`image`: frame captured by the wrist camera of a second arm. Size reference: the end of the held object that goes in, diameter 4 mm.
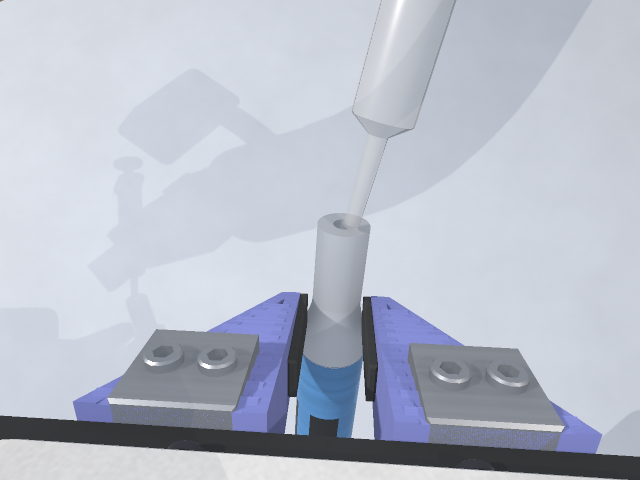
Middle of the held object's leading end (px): [351, 223]
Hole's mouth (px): [344, 224]
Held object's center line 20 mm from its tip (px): [380, 126]
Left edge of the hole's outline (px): [333, 223]
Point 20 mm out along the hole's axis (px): [353, 130]
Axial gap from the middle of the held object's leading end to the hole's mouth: 1.8 mm
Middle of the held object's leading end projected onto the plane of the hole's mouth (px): [350, 231]
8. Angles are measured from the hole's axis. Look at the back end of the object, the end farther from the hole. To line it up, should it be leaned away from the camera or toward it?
Toward it
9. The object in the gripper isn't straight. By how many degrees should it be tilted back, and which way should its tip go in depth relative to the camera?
6°, tip away from the camera
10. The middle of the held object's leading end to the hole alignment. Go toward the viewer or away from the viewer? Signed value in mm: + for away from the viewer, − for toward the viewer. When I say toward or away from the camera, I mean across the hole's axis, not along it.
3.0
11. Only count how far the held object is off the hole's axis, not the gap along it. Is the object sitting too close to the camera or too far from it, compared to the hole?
Too close
